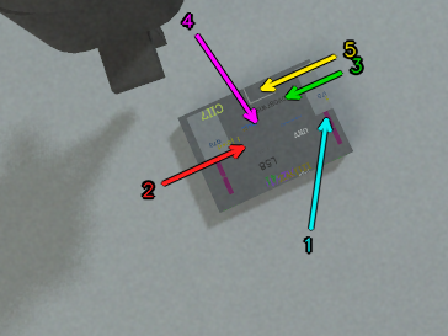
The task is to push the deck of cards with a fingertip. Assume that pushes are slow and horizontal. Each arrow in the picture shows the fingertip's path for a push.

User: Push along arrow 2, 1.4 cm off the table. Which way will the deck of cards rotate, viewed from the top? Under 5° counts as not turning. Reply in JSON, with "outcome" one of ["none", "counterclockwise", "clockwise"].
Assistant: {"outcome": "none"}
